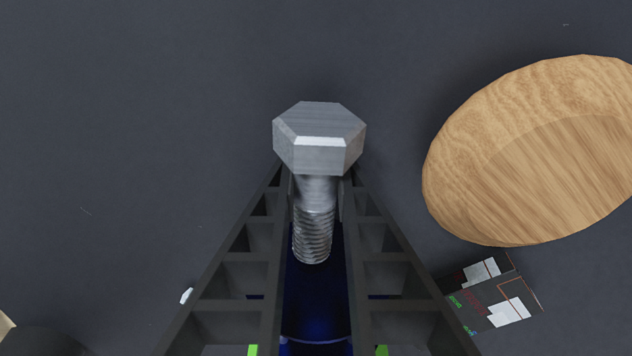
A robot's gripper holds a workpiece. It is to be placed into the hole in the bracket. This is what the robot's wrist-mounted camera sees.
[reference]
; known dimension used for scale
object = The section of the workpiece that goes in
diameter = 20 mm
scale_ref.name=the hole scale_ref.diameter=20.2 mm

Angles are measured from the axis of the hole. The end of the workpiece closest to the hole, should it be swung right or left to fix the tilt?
It should be swung right.
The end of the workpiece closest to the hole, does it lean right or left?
It leans left.
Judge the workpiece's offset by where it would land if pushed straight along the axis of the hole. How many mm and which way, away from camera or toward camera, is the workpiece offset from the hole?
1.5 mm toward the camera.
